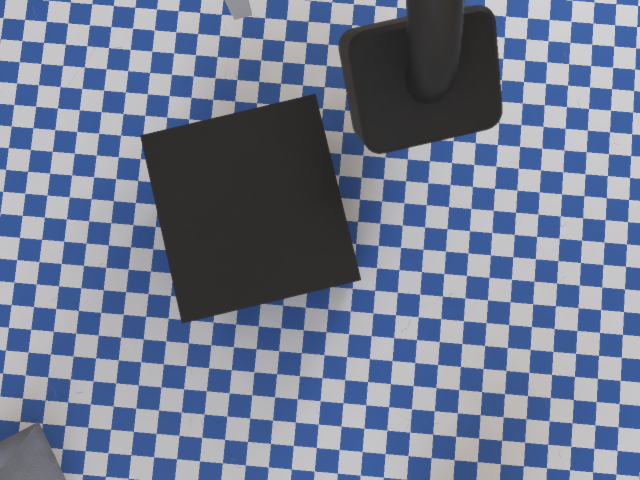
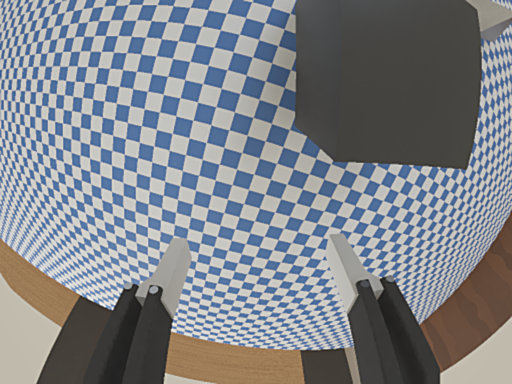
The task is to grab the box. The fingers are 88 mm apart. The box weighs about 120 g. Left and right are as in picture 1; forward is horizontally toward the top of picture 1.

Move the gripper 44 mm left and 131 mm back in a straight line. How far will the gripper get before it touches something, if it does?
About 65 mm
